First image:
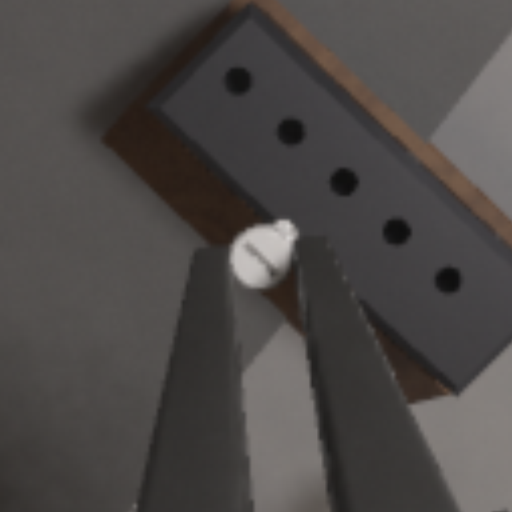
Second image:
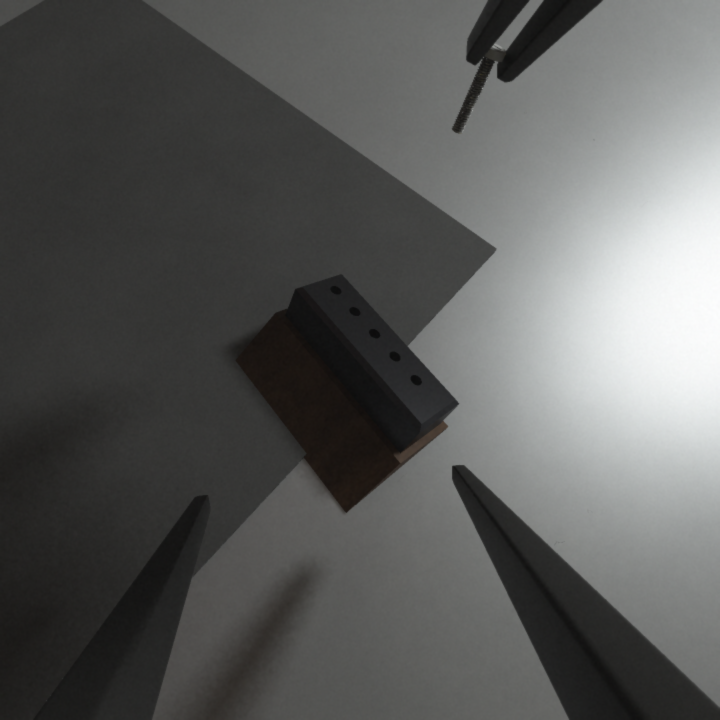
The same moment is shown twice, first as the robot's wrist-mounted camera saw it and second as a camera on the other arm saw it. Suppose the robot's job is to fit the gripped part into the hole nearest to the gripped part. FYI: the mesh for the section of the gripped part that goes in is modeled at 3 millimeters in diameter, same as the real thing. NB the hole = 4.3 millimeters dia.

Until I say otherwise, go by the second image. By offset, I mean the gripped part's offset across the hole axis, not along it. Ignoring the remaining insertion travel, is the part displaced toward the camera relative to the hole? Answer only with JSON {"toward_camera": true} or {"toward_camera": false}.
{"toward_camera": true}
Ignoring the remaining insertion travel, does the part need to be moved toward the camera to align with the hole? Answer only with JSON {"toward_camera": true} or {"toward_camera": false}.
{"toward_camera": false}
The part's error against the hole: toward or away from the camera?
Toward
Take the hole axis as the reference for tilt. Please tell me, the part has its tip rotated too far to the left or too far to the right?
Too far to the right.
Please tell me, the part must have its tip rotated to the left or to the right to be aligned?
To the left.
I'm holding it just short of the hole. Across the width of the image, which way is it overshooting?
To the right.
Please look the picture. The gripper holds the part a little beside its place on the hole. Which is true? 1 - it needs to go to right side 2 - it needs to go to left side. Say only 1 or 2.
2
